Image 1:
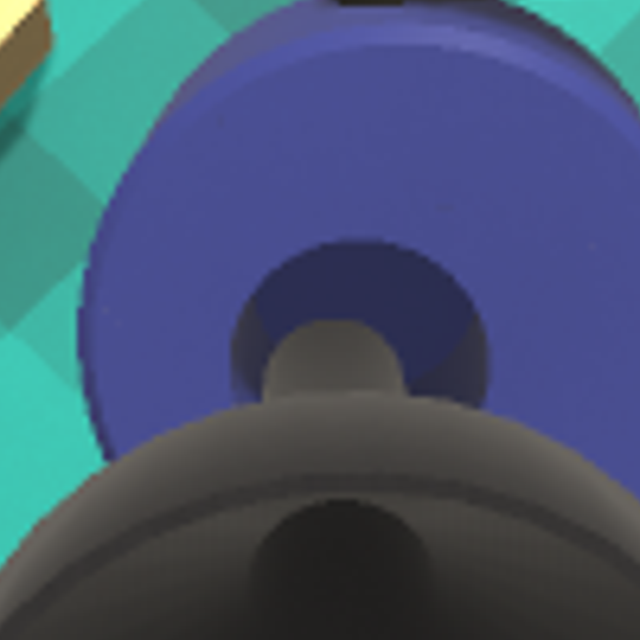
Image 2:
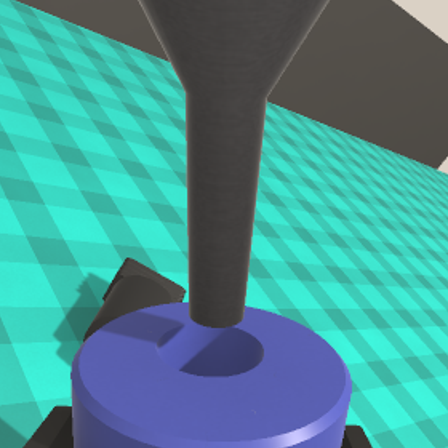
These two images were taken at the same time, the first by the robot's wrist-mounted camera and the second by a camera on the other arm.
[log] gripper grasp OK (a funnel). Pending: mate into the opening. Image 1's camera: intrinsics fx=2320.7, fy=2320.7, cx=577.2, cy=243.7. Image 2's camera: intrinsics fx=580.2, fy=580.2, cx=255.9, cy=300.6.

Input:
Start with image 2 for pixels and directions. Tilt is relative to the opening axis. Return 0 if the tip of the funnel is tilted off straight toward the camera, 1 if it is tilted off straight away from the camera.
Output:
1
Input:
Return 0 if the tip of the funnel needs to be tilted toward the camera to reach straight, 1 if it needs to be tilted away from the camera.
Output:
0
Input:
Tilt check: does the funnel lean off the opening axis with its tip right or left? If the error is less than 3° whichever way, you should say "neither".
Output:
neither
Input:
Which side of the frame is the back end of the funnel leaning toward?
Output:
Left
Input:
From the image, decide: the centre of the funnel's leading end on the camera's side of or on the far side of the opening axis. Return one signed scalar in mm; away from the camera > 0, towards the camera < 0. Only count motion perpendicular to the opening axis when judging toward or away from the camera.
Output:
1.6
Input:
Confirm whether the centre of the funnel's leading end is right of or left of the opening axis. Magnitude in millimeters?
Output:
0.5 mm right
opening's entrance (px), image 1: [360, 365]
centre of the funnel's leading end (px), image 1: [333, 384]
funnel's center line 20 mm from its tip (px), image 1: [337, 486]
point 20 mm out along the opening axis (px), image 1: [353, 454]
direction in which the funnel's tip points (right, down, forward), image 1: [-0.11, -0.25, 0.96]
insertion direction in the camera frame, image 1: [-0.07, -0.23, 0.97]
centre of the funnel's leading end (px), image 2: [216, 314]
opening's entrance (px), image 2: [210, 347]
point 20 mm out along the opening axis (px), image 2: [219, 236]
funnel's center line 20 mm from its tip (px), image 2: [221, 199]
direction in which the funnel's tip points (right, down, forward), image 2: [-0.07, 0.89, 0.45]
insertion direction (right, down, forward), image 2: [-0.10, 0.90, 0.42]
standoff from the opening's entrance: 5.6 mm
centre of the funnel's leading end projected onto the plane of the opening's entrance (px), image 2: [214, 343]
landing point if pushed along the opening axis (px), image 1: [336, 361]
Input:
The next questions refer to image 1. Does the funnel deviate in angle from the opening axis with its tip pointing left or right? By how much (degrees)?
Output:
3° left
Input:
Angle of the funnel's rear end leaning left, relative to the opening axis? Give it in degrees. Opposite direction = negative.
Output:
-3
